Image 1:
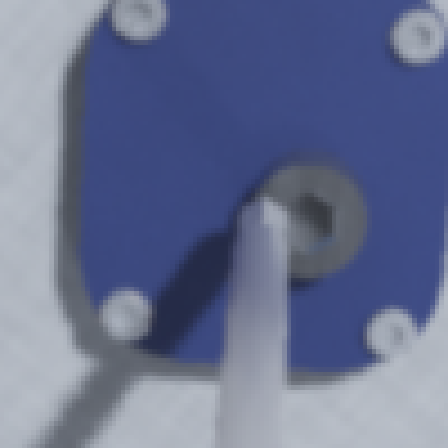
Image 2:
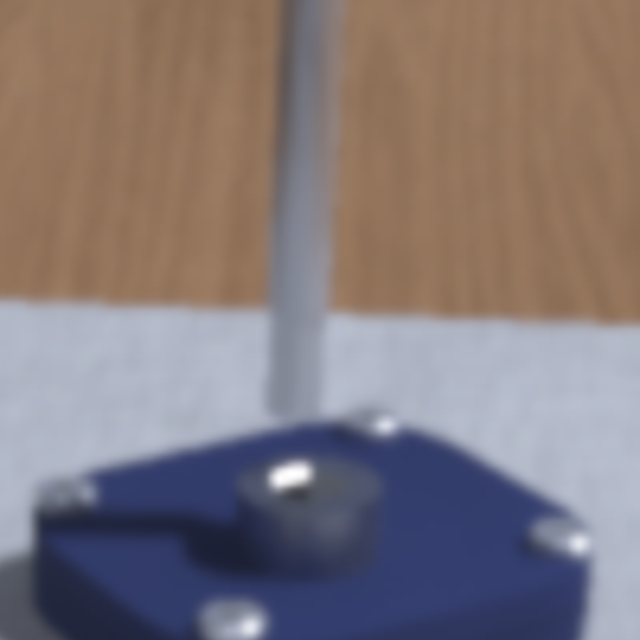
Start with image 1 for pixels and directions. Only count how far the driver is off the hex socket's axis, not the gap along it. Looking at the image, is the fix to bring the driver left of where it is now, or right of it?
The fix is to bring it right.

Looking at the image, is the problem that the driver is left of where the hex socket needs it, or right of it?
It's left of it.

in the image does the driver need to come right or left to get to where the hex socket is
right

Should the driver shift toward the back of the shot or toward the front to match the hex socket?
Toward the back

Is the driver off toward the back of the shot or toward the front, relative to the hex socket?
Toward the front
